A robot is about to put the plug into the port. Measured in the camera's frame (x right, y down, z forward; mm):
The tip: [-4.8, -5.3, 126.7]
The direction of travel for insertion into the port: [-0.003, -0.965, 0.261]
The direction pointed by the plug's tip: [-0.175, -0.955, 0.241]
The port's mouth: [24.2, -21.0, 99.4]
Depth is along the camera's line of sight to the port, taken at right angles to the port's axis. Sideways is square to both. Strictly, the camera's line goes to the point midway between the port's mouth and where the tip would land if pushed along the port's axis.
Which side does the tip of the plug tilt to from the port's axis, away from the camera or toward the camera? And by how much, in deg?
Toward, 2 degrees

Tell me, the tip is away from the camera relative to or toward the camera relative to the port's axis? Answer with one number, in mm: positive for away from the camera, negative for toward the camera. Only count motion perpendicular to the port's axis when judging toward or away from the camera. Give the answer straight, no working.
28

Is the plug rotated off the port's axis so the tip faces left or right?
Left

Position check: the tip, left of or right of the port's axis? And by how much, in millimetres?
Left, 32 mm
